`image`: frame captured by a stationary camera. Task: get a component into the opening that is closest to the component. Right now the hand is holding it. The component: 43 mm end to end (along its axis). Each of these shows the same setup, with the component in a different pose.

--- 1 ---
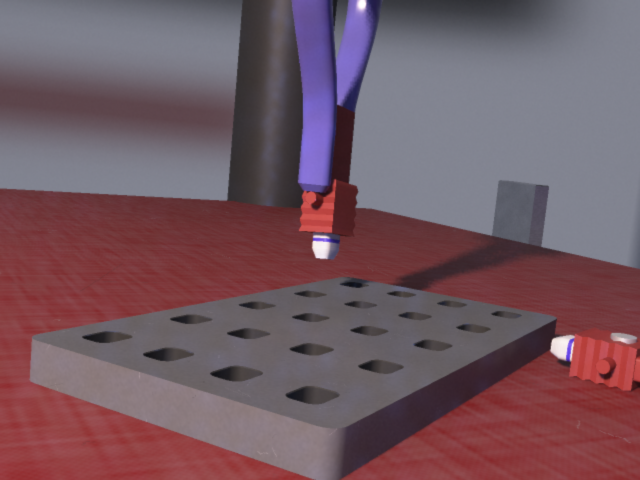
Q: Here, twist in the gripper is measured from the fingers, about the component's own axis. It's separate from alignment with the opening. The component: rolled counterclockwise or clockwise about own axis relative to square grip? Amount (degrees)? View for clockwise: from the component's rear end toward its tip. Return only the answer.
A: clockwise, 16 degrees
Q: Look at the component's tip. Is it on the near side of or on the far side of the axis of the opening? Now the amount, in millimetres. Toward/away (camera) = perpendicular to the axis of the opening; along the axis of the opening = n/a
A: far side, 4.6 mm
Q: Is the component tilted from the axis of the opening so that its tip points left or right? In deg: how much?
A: 0 degrees
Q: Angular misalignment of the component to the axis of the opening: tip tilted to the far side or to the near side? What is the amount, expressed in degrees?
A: near side, 9 degrees
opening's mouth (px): (310, 294)

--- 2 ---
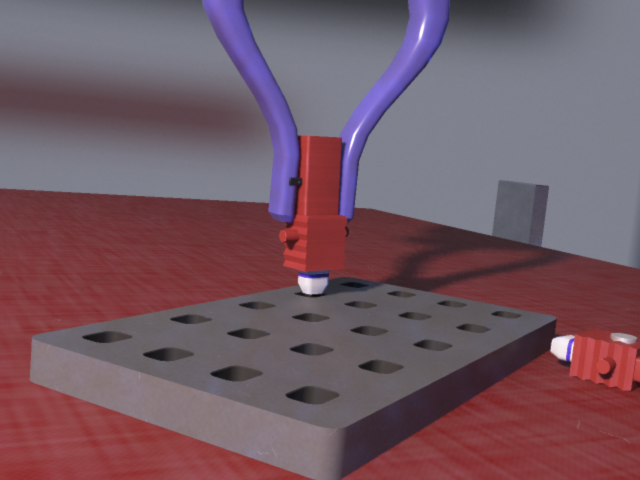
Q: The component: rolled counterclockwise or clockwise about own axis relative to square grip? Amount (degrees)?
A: counterclockwise, 9 degrees
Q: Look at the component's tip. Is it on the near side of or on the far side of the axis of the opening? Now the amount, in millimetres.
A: near side, 1.8 mm
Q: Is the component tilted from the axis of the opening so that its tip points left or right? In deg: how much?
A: right, 3 degrees
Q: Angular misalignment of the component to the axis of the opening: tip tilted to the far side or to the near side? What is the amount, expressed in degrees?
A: 0 degrees
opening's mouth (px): (310, 294)
